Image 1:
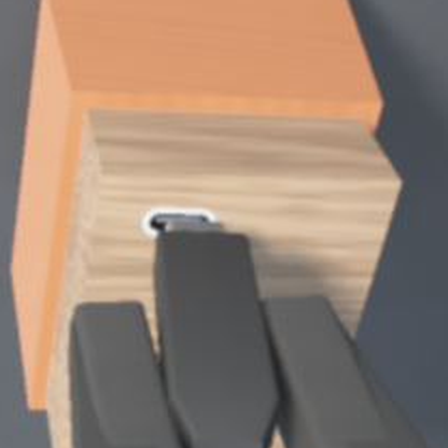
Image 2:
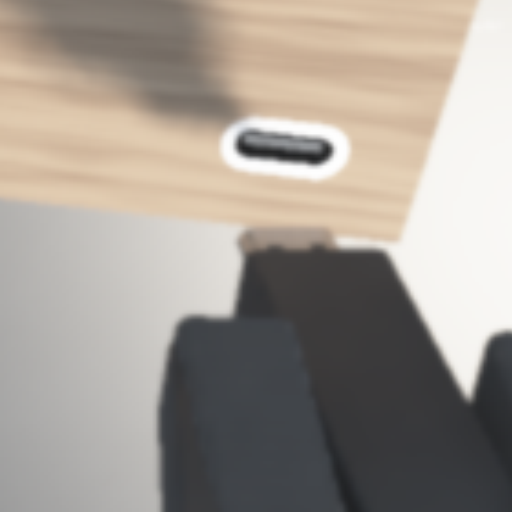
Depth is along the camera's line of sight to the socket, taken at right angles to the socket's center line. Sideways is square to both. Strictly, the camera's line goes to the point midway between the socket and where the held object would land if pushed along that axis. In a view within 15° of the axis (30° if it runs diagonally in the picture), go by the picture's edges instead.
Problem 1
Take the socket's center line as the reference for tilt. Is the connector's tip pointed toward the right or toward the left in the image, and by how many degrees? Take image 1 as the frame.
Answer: Toward the right, 6.2°
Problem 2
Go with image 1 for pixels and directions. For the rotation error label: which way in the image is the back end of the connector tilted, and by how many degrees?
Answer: Left, 6.2°
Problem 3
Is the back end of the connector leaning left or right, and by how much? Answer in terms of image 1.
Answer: Left, 6.2°
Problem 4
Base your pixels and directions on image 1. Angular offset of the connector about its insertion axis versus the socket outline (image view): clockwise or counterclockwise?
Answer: counterclockwise
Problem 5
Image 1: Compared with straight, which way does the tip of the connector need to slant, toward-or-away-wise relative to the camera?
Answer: Toward the camera
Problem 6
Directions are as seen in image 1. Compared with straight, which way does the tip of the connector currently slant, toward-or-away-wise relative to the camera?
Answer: Away from the camera
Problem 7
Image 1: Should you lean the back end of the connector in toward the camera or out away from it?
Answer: away
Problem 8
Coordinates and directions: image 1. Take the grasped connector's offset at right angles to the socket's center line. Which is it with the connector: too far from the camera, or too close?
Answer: Too close to the camera, 4 mm.
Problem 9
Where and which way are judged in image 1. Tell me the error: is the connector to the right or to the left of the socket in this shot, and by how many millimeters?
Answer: To the right, 2 millimeters
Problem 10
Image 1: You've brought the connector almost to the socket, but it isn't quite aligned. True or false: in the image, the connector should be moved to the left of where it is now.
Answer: True
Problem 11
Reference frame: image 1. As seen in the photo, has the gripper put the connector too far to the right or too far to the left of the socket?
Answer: It has put it too far to the right.
